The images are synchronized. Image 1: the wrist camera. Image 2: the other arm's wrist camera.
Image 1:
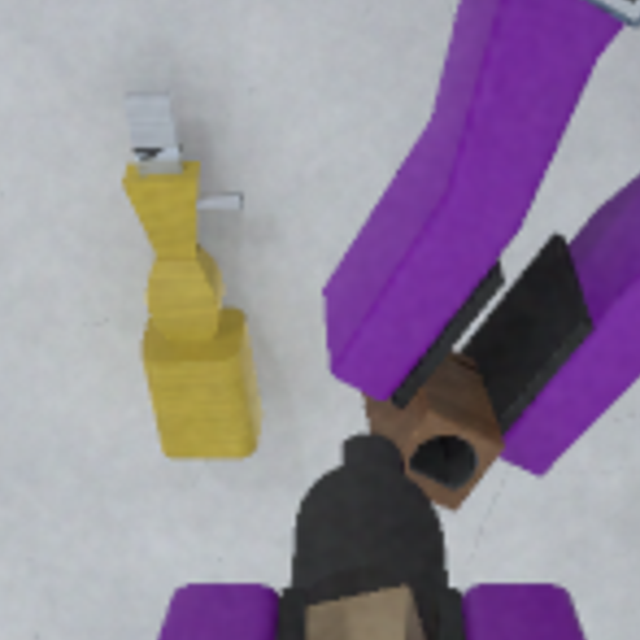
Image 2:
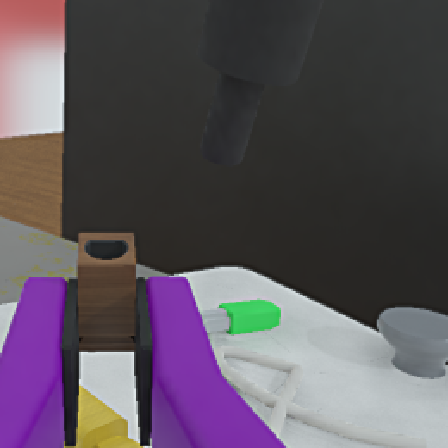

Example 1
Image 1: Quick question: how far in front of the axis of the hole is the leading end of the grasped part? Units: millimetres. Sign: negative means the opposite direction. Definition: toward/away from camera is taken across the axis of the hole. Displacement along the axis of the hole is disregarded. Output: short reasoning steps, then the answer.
Image 1: tip at (368, 462), hole at (443, 464)
Image 2: tip at (220, 155), hole at (106, 247)
Let g be the gap along the axis, d the offset away from image 1's camera, and s the offset to the right in image 1
s ≈ -8.5 mm
In image 1 it looks -2.4 mm out along the axis: 0.58 g + 0.82 d + 0.03 s = -2.4
In image 2 it looks 15.9 mm out along the axis: 0.83 g + 0.4 d - 0.4 s = 15.9
Solving: g = 24.8 mm, d = -20.1 mm
=> +20.1
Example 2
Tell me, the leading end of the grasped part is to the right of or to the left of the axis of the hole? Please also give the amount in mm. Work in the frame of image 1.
8.5 mm left
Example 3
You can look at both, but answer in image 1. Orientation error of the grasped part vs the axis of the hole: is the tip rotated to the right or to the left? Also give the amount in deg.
5° right
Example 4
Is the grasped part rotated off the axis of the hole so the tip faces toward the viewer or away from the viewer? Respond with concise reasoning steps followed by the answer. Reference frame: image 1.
If it were straight, the grasped part would be seen about 35° from end-on
It's seen about 26° from end-on
Its back end leans 35 - 26 = 9° toward the viewer, so its tip points away from the viewer
=> away
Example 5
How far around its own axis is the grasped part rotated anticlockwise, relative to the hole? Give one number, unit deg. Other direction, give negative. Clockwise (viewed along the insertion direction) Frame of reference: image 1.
-44
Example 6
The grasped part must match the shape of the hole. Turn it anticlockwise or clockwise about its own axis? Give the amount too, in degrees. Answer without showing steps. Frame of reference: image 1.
44° anticlockwise
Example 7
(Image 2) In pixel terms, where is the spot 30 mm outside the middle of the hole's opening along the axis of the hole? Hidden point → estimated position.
(105, 110)
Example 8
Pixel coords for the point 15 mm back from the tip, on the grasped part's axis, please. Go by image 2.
(242, 76)
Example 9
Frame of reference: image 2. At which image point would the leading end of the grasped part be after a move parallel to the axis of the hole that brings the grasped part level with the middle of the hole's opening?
(211, 270)
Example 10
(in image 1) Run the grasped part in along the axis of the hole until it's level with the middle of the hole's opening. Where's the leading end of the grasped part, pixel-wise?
(343, 350)
